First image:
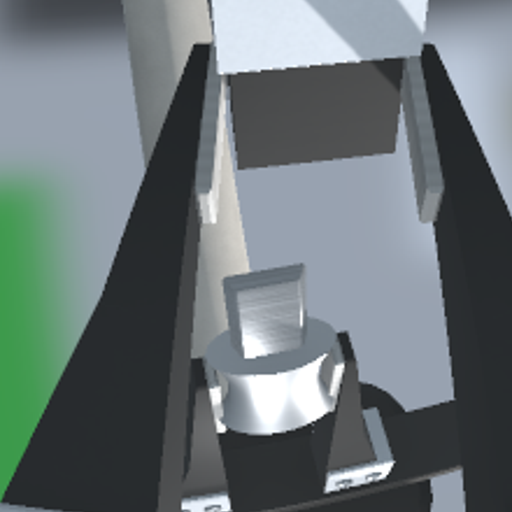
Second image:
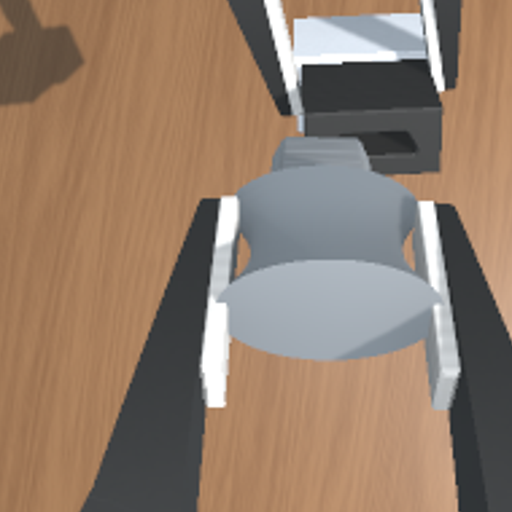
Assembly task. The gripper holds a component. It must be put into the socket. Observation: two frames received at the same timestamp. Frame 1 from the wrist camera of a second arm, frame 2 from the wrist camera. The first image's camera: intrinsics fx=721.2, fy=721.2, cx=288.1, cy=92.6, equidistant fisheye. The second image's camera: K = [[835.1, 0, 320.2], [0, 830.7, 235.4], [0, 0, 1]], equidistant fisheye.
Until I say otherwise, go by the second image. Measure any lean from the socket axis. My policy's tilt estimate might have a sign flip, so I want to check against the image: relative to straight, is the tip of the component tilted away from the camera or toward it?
The tip is tilted away from the camera.
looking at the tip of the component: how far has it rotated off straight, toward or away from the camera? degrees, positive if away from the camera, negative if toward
+6.2°
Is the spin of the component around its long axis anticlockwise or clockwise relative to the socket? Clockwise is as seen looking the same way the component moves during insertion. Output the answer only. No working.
Clockwise
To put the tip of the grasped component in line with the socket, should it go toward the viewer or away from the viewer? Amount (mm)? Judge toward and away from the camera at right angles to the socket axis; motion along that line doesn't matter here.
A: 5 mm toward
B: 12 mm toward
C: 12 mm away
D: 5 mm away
C
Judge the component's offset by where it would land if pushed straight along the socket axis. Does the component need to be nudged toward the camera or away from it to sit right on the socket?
Away from it
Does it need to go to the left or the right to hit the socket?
right
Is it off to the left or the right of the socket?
left
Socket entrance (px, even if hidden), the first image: (310, 133)
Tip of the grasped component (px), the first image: (265, 277)
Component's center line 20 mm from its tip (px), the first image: (271, 351)
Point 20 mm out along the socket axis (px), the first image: (309, 219)
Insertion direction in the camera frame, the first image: [-0.01, -0.77, -0.64]
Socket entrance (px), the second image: (373, 145)
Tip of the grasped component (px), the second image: (320, 148)
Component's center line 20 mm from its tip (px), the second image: (325, 220)
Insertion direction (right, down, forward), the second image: [-0.03, -0.61, 0.79]
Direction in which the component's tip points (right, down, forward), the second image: [-0.03, -0.52, 0.85]
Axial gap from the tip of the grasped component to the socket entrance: 19 mm
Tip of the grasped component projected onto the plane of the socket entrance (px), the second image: (317, 85)
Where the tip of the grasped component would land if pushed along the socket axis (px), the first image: (260, 196)
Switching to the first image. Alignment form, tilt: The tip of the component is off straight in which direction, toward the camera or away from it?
The tip is off straight by 6.1° away from the camera.
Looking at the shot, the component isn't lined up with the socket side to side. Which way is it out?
Left
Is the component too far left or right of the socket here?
left
